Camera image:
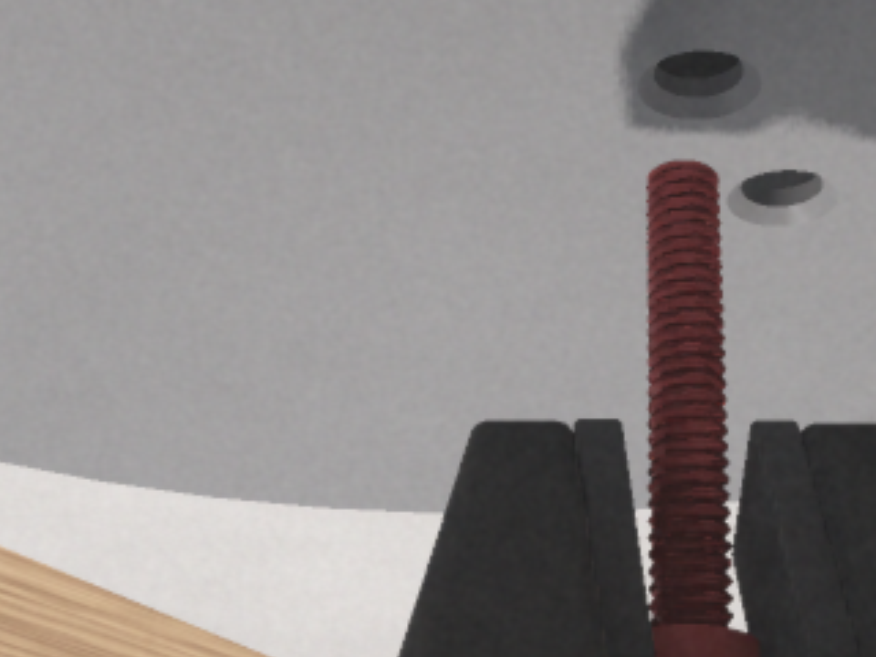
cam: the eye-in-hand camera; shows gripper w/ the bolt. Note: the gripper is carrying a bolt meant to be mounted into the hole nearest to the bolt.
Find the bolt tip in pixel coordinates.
(682,177)
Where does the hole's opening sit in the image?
(699,86)
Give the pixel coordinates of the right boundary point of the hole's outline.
(745,83)
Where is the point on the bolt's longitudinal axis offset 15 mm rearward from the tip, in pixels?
(687,440)
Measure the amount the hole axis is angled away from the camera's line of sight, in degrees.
56
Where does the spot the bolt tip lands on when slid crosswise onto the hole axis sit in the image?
(705,186)
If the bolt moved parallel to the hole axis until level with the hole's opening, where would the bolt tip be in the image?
(677,76)
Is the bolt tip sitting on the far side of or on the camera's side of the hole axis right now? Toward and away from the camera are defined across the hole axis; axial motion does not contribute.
Camera's side
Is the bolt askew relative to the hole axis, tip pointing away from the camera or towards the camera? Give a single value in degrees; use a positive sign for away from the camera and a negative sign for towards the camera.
0
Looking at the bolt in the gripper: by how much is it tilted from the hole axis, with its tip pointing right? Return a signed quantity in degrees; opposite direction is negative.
1
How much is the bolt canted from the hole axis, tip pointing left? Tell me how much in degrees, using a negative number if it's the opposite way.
-1
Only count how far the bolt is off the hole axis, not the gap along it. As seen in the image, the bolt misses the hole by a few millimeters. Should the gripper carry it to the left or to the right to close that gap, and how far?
To the right, 1.2 mm
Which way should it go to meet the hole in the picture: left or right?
Right
